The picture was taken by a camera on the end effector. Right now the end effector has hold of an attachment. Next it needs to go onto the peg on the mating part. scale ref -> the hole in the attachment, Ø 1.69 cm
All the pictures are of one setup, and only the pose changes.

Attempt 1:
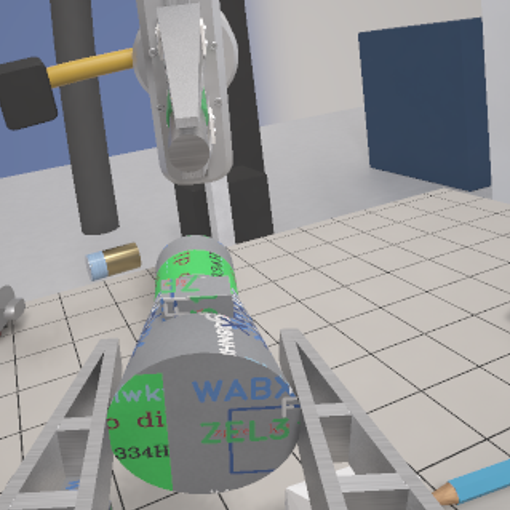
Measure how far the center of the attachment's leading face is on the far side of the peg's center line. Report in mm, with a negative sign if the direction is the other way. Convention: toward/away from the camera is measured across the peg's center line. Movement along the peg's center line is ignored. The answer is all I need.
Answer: 3.4
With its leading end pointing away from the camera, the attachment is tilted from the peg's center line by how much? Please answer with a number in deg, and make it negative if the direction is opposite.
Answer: -1
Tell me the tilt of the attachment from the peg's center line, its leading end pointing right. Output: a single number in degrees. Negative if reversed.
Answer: 0
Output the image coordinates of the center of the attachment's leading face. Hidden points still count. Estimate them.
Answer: (194, 267)
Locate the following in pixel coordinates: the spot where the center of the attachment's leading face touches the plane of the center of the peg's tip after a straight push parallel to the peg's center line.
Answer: (189, 161)
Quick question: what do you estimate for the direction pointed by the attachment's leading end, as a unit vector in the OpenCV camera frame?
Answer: [-0.02, -0.38, 0.93]

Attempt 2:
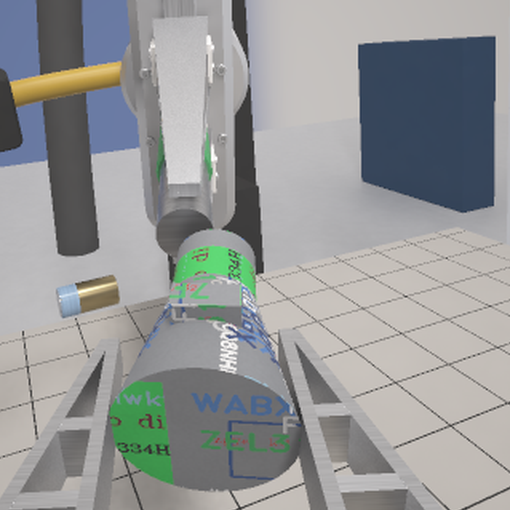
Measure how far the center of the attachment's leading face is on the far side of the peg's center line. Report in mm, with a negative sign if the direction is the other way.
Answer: 5.2
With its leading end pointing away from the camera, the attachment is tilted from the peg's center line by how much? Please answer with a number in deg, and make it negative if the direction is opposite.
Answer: -5
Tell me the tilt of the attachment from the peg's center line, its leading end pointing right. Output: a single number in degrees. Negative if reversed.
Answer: 6
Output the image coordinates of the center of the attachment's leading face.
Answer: (216, 259)
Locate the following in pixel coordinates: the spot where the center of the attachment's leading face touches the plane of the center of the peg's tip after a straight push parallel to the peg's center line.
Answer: (214, 248)
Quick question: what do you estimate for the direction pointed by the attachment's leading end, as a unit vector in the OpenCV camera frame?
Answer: [0.10, -0.46, 0.88]

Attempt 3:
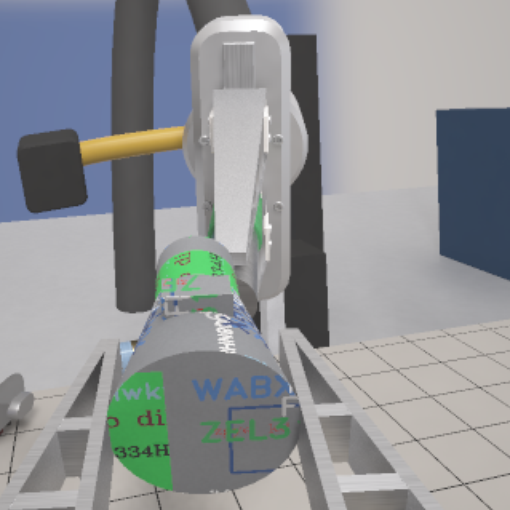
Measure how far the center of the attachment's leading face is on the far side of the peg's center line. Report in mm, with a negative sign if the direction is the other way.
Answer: -11.8
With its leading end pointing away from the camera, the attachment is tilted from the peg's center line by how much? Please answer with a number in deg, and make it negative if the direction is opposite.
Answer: -5
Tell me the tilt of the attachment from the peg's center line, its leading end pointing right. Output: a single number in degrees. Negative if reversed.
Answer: -9
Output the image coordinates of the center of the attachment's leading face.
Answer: (195, 268)
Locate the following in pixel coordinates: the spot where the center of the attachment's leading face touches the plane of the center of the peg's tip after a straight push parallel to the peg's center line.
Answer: (197, 260)
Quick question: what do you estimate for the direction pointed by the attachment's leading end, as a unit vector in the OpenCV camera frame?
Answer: [-0.02, -0.37, 0.93]

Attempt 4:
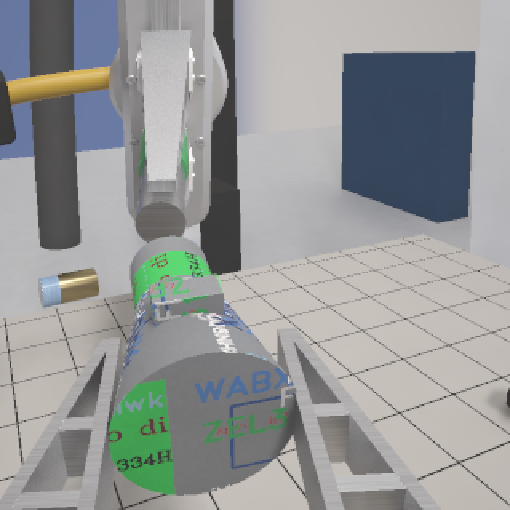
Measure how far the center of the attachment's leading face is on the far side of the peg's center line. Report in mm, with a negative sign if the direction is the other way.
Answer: -2.5
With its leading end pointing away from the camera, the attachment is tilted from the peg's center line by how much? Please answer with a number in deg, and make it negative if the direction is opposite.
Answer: -1
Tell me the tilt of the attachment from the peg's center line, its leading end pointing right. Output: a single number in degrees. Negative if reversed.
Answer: -9
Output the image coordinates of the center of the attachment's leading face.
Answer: (168, 268)
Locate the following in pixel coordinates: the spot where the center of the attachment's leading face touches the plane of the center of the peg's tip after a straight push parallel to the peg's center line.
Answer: (169, 217)
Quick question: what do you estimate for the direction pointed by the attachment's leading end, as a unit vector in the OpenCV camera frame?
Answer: [-0.17, -0.38, 0.91]

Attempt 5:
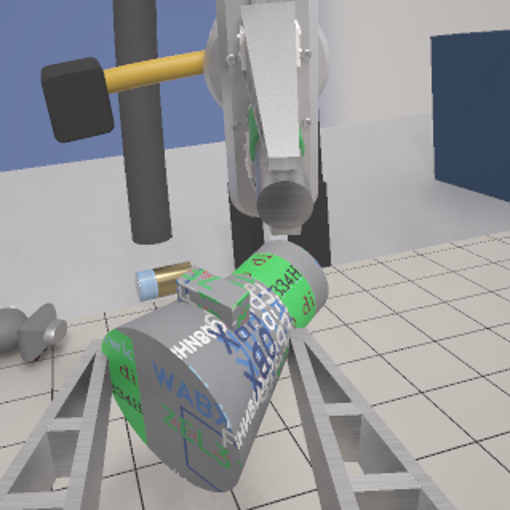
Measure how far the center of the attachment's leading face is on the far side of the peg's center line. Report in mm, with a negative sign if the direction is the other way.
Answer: 9.0
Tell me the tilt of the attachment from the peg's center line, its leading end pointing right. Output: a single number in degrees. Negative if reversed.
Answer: 35
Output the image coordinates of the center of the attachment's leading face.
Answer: (291, 275)
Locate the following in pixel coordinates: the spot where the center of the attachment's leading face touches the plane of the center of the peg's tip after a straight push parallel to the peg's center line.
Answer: (286, 231)
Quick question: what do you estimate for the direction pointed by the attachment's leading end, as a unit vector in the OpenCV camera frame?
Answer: [0.65, -0.35, 0.68]
